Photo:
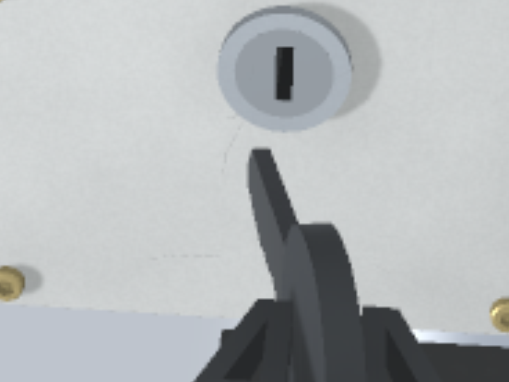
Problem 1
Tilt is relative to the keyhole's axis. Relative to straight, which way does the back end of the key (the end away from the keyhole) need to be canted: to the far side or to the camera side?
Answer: Far side
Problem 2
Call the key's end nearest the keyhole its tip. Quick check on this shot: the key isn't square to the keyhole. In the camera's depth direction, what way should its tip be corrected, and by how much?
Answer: Toward the camera, 16°
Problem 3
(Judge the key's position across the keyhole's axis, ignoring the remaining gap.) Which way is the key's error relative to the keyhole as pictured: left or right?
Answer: Left
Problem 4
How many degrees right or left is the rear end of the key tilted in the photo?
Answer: 12° right.
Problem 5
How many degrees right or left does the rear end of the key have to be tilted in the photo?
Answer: 12° left.
